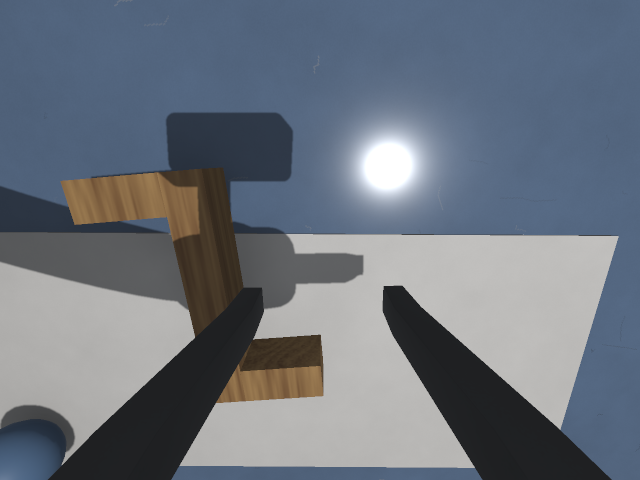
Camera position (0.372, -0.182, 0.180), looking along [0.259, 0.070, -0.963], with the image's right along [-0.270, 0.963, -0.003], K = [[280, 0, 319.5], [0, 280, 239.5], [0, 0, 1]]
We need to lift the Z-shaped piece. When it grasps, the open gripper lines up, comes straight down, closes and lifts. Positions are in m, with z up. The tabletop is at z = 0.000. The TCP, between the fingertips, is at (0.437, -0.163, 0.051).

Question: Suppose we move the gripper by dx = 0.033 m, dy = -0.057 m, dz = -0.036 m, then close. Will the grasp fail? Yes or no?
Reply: No

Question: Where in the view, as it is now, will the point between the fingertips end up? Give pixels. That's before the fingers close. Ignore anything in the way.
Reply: (224, 296)

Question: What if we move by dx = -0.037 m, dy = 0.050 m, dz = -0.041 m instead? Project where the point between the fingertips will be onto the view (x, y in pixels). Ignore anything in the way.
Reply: (415, 237)
